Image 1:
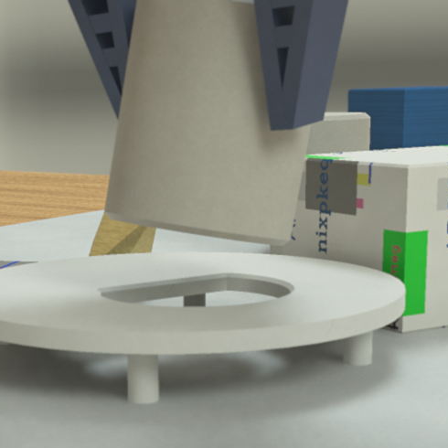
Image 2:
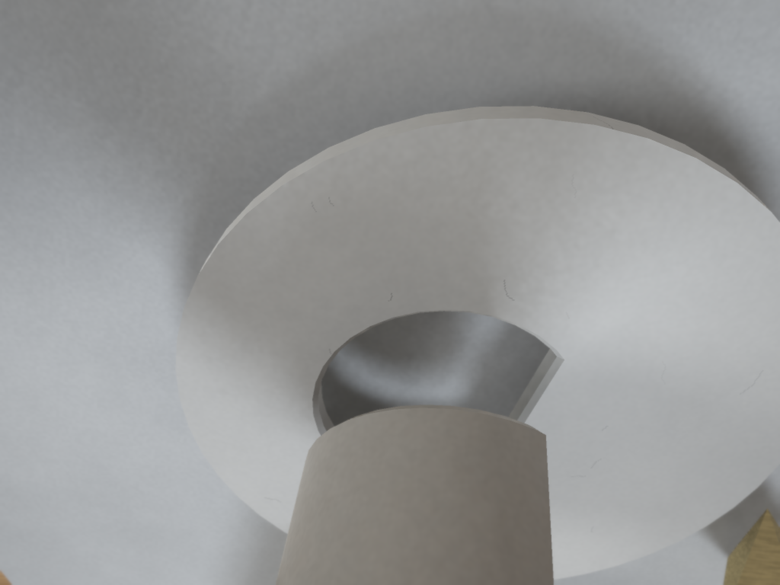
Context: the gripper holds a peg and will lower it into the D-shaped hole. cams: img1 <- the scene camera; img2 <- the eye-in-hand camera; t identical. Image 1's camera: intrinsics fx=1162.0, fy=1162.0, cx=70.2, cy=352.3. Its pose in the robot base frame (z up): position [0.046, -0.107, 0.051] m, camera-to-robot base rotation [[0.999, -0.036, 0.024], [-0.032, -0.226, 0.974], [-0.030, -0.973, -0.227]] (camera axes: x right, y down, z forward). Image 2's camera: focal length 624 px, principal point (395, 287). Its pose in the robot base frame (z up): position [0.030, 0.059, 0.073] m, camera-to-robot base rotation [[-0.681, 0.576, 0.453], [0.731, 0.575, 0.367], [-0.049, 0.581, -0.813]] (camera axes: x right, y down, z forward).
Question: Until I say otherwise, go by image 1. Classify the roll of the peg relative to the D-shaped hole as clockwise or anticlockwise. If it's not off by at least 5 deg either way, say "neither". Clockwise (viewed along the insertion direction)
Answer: anticlockwise

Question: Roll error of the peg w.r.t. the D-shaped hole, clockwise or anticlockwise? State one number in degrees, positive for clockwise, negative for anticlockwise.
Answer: -17.0

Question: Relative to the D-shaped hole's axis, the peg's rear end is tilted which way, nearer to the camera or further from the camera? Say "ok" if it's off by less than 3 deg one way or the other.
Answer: further

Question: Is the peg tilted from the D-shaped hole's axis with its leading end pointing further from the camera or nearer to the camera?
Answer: nearer

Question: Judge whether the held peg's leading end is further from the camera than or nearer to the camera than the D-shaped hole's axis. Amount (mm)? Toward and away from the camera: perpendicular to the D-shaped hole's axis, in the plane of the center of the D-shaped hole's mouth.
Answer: 0 mm

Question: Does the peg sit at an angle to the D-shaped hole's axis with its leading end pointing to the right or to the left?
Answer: left
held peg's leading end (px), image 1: (194, 231)
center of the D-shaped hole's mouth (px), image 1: (194, 288)
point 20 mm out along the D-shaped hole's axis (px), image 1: (194, 180)
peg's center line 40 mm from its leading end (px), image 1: (231, 9)
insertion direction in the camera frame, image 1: [0.03, 0.97, 0.23]
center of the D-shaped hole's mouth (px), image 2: (444, 415)
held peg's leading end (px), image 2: (445, 478)
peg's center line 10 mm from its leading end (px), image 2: (440, 560)
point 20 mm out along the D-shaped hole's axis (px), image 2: (447, 548)
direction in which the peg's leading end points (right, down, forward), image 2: [0.12, -0.72, 0.69]
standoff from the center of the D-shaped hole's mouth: 11 mm
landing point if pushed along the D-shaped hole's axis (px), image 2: (444, 415)
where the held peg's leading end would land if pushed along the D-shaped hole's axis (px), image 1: (194, 288)

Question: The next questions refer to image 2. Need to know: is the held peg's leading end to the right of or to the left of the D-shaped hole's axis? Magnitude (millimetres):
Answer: 0 mm
